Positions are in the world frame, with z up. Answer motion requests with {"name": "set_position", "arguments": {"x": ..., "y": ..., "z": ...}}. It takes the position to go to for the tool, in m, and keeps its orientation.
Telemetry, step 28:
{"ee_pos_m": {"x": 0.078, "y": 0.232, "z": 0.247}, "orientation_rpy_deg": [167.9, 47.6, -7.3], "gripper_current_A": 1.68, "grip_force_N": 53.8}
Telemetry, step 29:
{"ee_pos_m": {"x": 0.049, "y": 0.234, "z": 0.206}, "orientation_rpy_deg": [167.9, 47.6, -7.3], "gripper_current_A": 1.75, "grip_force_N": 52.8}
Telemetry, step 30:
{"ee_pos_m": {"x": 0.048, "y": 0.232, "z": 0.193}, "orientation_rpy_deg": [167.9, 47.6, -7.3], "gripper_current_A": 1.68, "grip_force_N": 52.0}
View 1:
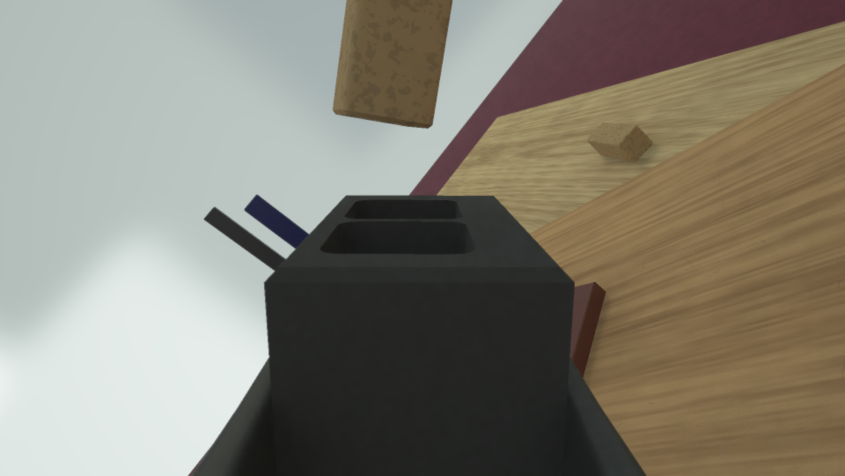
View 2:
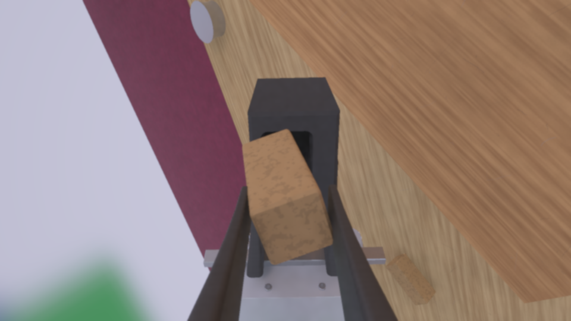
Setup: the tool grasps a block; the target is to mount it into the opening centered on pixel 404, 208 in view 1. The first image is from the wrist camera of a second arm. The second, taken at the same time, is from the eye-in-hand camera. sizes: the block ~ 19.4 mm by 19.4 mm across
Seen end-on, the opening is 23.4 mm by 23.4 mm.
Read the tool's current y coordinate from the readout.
0.232 m
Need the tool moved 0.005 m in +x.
{"name": "set_position", "arguments": {"x": 0.053, "y": 0.232, "z": 0.193}}
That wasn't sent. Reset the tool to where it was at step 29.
{"name": "set_position", "arguments": {"x": 0.049, "y": 0.234, "z": 0.206}}
